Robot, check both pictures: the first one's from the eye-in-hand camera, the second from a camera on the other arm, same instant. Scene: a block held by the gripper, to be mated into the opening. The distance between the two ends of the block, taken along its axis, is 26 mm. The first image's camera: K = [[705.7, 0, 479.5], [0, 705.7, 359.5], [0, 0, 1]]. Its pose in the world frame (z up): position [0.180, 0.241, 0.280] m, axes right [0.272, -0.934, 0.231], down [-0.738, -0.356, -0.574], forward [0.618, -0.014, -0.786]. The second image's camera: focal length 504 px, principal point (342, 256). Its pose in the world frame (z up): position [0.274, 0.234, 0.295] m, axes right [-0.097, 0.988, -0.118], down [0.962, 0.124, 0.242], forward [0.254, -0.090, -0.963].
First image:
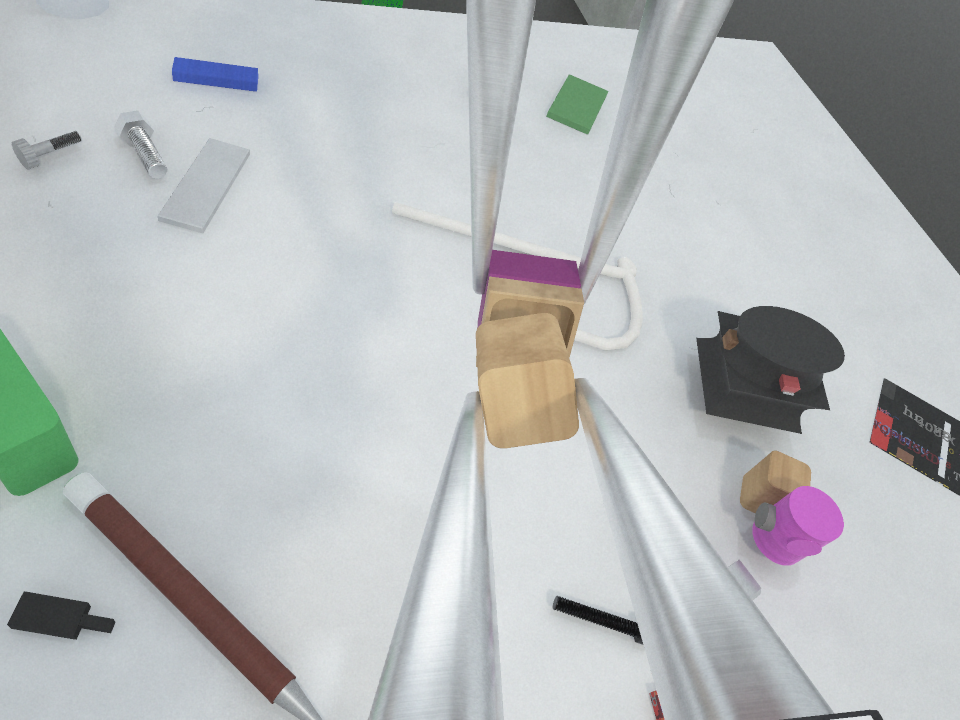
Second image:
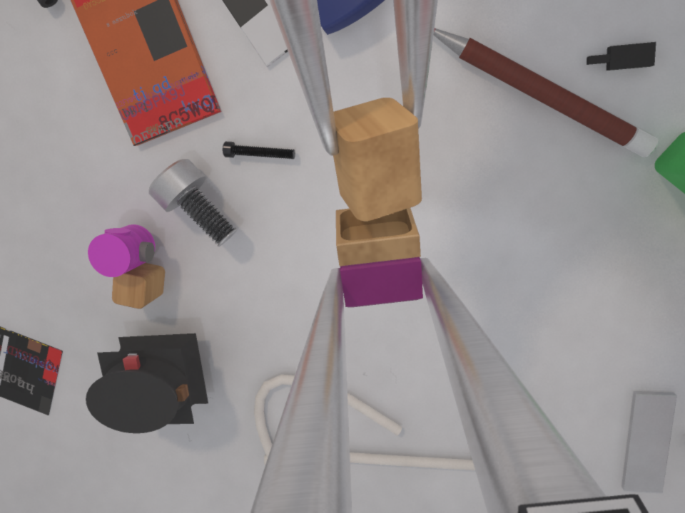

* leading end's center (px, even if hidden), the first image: (520, 353)
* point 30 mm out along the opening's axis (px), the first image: (533, 411)
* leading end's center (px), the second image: (379, 196)
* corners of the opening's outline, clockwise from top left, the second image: (339, 210), (404, 202), (414, 233), (340, 242)
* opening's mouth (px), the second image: (374, 221)
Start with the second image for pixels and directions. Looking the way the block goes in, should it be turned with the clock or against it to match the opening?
With it
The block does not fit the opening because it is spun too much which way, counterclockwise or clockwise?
counterclockwise
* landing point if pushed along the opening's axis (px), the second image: (382, 220)
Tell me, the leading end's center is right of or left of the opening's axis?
right
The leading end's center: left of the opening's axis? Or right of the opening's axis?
right
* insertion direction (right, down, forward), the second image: [0.12, 0.86, 0.50]
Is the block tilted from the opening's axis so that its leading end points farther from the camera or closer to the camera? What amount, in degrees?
9 degrees farther
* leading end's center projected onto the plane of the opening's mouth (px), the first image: (519, 335)
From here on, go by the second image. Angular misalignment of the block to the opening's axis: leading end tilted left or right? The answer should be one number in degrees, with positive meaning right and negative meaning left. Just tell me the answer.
1
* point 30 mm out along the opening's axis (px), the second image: (364, 125)
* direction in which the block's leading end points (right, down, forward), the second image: [0.14, 0.76, 0.63]
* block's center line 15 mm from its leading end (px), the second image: (374, 152)
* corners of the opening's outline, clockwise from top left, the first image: (493, 296), (577, 307), (560, 374), (481, 364)
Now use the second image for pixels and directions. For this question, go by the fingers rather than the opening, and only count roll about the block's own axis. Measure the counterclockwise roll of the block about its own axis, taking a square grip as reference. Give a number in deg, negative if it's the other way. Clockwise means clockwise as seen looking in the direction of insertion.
1
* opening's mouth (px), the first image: (528, 336)
